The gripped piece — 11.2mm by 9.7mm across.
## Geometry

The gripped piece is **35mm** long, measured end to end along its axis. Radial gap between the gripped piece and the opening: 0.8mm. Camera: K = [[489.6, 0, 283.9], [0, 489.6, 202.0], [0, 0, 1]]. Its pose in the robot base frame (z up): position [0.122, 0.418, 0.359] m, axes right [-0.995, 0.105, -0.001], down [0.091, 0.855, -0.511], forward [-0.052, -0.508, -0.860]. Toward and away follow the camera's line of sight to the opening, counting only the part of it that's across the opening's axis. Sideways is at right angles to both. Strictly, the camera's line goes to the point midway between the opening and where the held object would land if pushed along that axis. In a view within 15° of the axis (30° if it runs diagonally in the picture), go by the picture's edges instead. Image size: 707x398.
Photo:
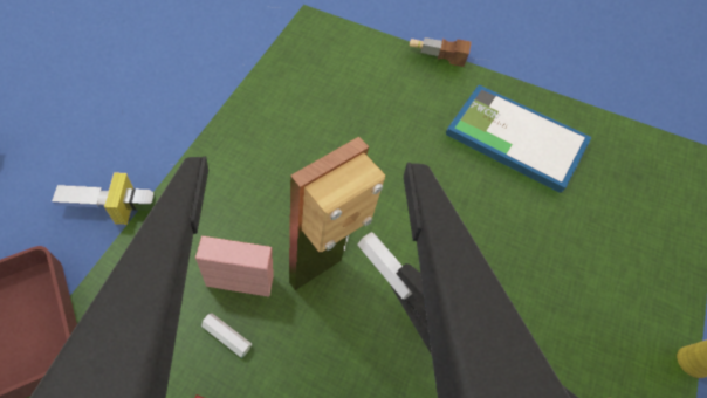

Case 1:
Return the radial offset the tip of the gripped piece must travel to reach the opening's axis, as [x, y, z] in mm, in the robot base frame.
[1.1, 0.6, 4.6]

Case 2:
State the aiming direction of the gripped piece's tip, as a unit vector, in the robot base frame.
[0.47, -0.88, -0.01]

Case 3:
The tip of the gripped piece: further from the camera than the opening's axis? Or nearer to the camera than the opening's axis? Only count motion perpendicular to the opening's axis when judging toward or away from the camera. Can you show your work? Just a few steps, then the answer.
Tip at (365, 239), opening at (351, 219)
Gap along the axis ≈ 11.8 mm
Pushed straight in, it lands at (351, 222)
Its miss has a component of 2.8 px further from the camera
Scale that way ≈ 0.6 px/mm
Offset = 2.8 / 0.6 = 4.7 mm
So: further

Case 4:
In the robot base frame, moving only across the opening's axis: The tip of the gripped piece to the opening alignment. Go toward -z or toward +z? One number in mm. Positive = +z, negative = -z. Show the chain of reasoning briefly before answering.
Move to the right ≈ 0.7 mm, along [-0.81, -0.43, 0.40]
Move further from the camera ≈ -4.7 mm, along [-0.35, -0.19, -0.92]
z: 0.7 × 0.4 + -4.7 × -0.92 = 4.6 mm
So: +4.6

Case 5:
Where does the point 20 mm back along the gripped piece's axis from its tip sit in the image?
(390, 268)

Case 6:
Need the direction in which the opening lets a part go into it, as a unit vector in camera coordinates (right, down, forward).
[-0.56, -0.71, 0.42]

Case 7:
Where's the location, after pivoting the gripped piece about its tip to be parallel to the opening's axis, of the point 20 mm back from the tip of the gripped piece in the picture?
(391, 268)
